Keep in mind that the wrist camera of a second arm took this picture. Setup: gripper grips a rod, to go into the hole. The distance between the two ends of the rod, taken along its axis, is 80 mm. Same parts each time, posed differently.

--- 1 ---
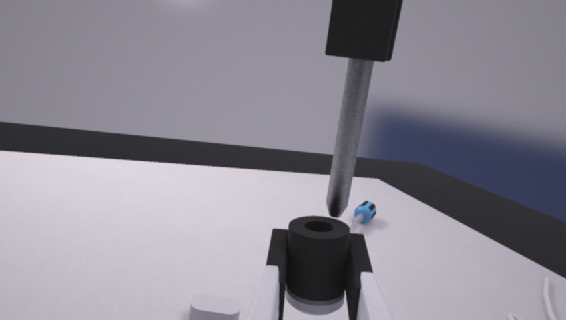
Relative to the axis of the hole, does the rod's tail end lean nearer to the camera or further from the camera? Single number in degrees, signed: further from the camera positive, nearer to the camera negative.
-6

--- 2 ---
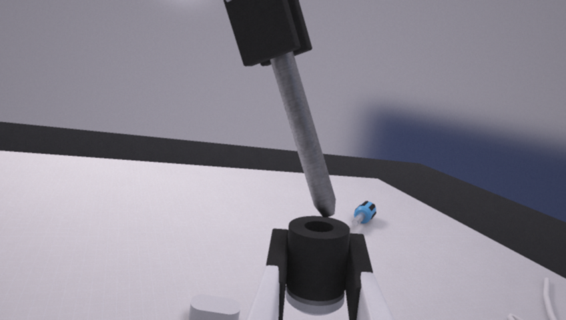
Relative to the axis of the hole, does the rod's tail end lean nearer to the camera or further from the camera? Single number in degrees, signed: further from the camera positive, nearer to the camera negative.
1

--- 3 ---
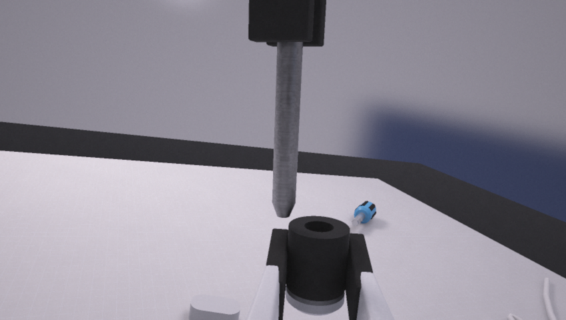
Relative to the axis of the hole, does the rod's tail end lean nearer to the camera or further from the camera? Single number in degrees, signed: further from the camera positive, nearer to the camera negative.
0

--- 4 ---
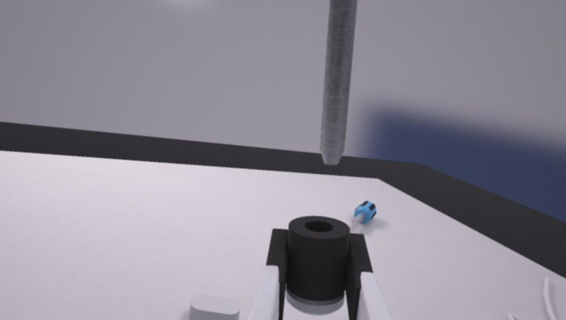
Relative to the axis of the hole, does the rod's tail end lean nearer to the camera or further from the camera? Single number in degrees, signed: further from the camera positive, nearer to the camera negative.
-4

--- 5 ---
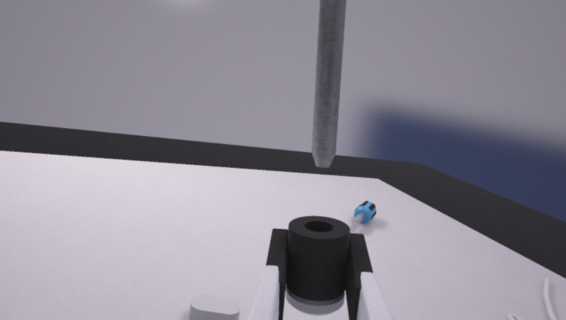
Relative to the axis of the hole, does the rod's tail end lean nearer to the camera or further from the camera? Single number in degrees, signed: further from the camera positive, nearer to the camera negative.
0

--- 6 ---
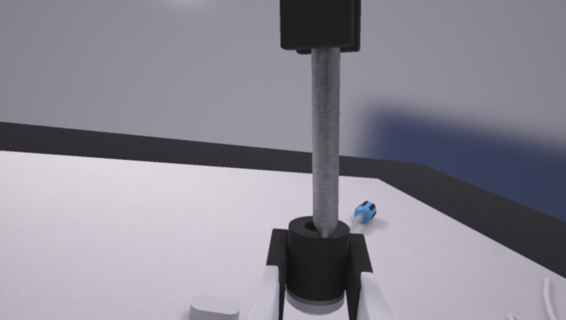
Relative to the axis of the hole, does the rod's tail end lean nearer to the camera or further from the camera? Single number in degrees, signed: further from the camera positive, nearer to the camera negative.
-4

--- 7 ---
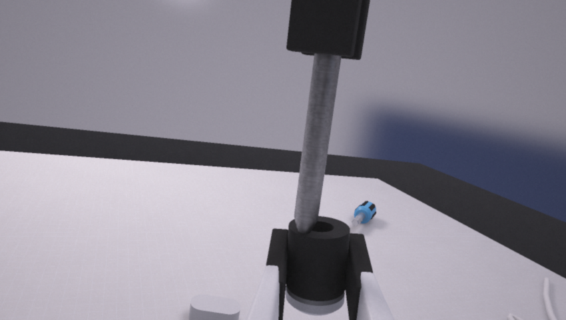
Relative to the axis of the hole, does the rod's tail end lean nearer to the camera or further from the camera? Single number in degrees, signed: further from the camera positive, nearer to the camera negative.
-1

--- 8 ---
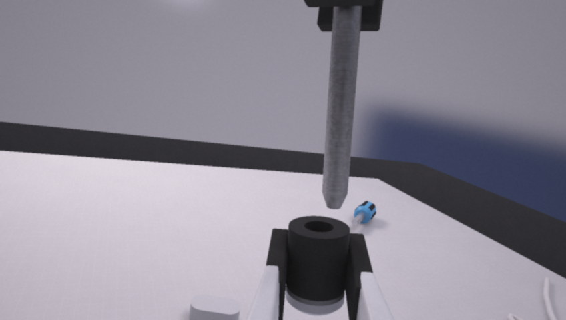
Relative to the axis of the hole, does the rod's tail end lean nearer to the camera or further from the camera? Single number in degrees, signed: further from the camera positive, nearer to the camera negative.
0
